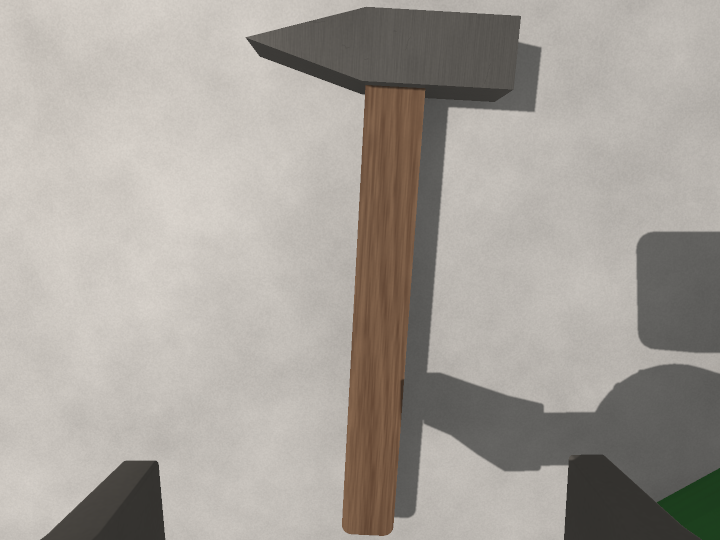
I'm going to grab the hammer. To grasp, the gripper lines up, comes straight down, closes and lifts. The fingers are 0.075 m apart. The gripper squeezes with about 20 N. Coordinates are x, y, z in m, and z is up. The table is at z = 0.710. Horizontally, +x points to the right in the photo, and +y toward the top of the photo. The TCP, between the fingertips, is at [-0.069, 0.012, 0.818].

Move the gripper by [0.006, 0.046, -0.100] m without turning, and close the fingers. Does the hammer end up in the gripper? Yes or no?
Yes

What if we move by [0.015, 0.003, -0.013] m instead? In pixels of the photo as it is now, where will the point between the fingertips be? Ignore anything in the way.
[433, 454]

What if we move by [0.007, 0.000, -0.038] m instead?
[390, 416]

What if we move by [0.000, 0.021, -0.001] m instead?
[364, 399]

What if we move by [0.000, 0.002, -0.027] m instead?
[361, 428]

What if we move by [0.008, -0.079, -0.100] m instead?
[380, 525]

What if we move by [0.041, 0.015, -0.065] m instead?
[493, 331]

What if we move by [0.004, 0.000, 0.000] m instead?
[384, 512]
